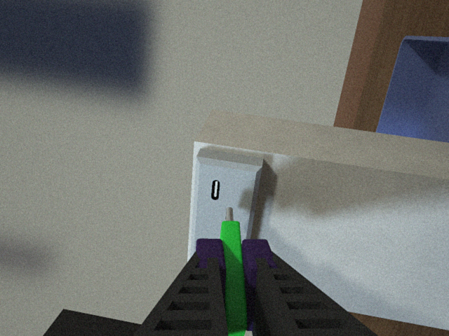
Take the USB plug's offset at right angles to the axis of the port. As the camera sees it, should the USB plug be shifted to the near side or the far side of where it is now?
the near side
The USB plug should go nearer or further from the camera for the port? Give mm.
Nearer, 3.1 mm.
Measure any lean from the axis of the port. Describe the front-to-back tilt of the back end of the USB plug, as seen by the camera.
Leaning away from the camera
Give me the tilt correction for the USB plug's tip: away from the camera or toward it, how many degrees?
Away from the camera, 14°
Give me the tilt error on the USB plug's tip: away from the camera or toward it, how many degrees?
Toward the camera, 14°
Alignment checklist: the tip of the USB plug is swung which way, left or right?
left
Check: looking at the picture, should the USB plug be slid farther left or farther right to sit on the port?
Farther left
